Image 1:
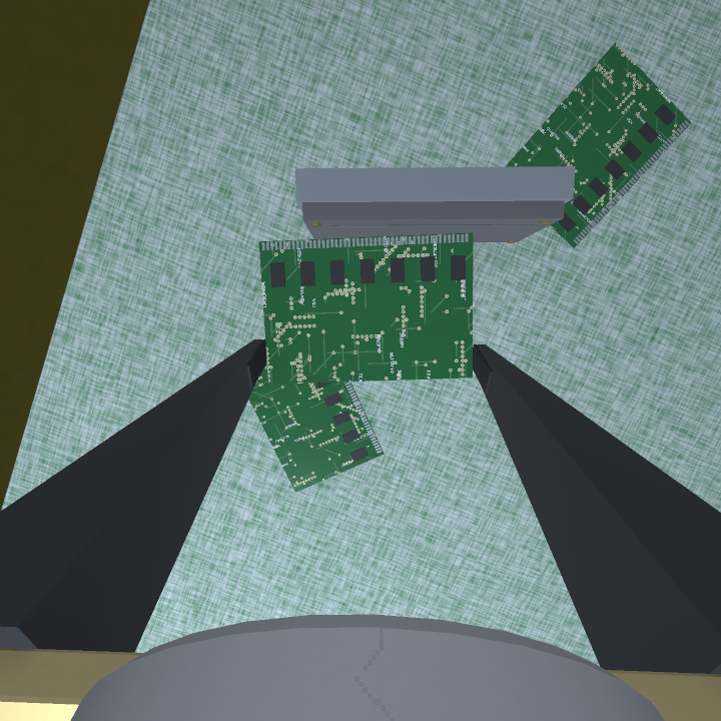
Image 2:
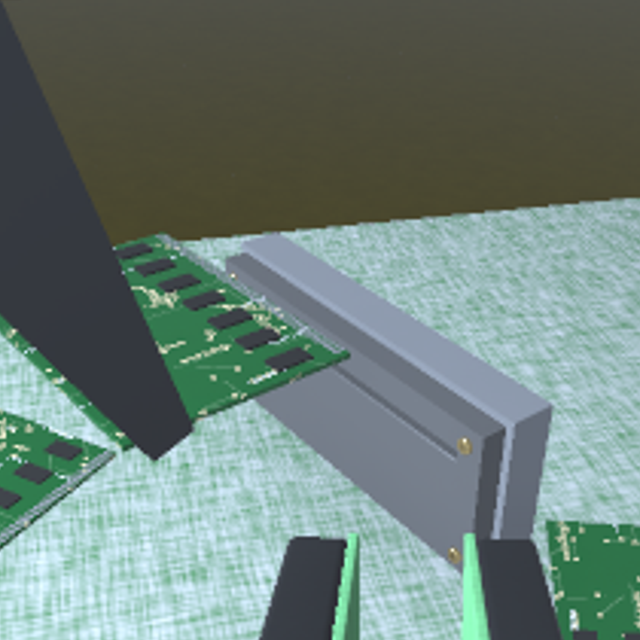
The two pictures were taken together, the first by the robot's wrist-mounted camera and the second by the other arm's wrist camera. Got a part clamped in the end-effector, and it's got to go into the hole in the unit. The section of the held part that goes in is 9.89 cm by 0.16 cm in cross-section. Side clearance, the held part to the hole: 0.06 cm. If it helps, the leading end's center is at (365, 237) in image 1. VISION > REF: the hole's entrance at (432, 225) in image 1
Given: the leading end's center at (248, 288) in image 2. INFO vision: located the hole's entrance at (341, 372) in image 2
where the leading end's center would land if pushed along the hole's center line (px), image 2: (273, 280)
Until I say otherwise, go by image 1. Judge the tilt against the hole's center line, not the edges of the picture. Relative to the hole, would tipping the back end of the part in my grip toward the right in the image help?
No
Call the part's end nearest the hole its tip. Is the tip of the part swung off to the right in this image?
No.
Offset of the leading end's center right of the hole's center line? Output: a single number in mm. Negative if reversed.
-32.4
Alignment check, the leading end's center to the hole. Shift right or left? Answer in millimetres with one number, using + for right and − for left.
32.4
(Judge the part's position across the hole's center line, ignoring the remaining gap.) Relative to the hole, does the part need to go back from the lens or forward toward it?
Back from the lens, 19.1 mm.
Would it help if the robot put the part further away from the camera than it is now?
Yes
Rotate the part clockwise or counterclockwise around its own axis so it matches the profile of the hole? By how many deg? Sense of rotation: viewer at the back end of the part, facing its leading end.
clockwise, 1 degree
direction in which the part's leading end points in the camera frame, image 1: [-0.04, -0.99, -0.11]
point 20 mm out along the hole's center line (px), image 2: (284, 395)
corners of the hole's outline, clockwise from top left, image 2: (251, 303), (451, 448), (450, 457), (252, 311)
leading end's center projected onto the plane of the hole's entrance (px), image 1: (365, 216)
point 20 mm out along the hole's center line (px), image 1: (431, 266)
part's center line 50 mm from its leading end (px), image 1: (368, 345)
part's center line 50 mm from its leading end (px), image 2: (93, 341)
